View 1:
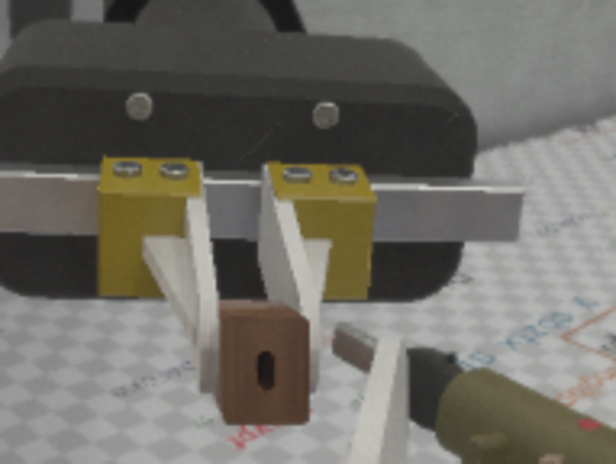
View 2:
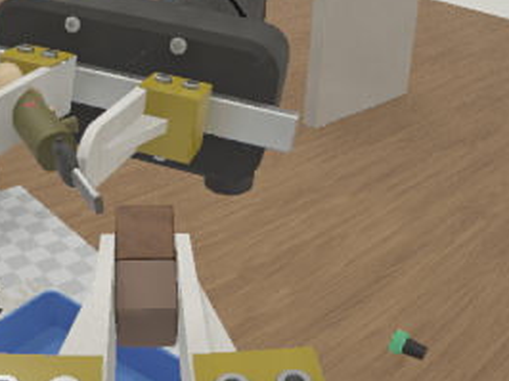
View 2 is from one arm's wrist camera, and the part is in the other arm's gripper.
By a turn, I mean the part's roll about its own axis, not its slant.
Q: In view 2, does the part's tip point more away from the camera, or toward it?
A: Toward
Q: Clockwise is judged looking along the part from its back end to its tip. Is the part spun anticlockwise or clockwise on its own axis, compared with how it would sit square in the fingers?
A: Clockwise
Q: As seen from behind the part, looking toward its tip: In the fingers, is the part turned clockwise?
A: Yes
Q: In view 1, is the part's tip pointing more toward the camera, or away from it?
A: Away
